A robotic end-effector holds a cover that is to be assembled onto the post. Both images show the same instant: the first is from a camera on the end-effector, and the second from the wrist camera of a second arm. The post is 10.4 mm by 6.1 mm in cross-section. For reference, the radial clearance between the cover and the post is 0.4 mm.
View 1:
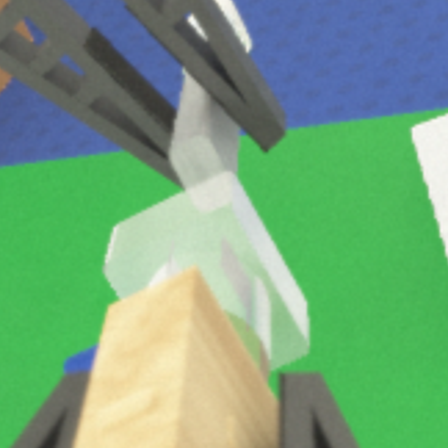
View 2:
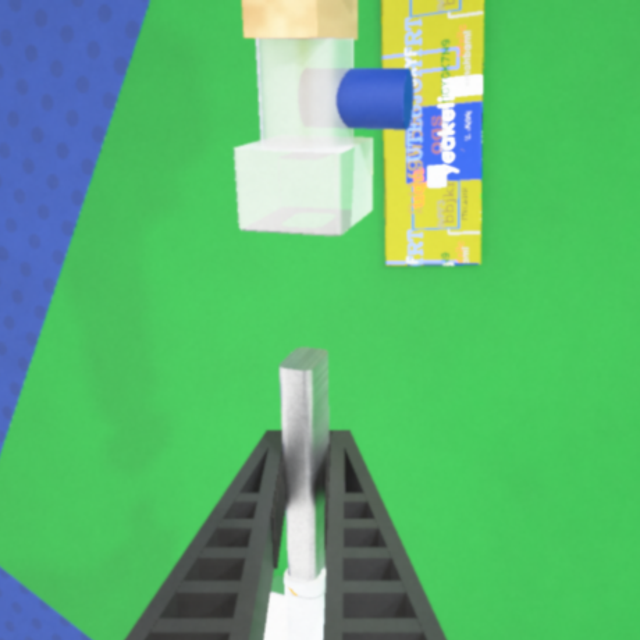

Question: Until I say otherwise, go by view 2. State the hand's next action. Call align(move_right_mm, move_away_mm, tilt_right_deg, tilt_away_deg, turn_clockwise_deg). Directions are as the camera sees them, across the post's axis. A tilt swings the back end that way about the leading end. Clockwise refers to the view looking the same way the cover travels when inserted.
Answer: align(-1.5, -4.2, 0, 0, 2)
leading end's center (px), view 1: (211, 268)
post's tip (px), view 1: (202, 174)
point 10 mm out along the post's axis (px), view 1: (199, 201)
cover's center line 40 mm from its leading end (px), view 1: (195, 432)
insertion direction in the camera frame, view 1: [0.02, -0.44, 0.90]
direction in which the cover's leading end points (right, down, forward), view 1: [0.02, -0.44, 0.90]
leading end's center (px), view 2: (309, 219)
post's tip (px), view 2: (304, 358)
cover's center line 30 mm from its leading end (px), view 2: (304, 10)
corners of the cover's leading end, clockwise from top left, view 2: (236, 230), (282, 205), (373, 210), (341, 237)
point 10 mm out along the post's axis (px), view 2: (302, 302)
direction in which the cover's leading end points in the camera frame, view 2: [0.00, 0.89, 0.45]
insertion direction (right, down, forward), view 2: [0.00, 0.89, 0.45]
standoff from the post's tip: 22.7 mm
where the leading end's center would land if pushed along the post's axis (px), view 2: (312, 349)
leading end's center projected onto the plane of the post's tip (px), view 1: (217, 201)
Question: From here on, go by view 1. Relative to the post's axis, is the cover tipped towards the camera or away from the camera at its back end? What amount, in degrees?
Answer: 0 degrees
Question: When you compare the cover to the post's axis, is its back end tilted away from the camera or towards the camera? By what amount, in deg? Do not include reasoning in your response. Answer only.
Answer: 0 degrees
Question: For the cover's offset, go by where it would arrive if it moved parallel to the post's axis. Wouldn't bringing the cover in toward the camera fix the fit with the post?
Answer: Yes
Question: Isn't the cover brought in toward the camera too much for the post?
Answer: No
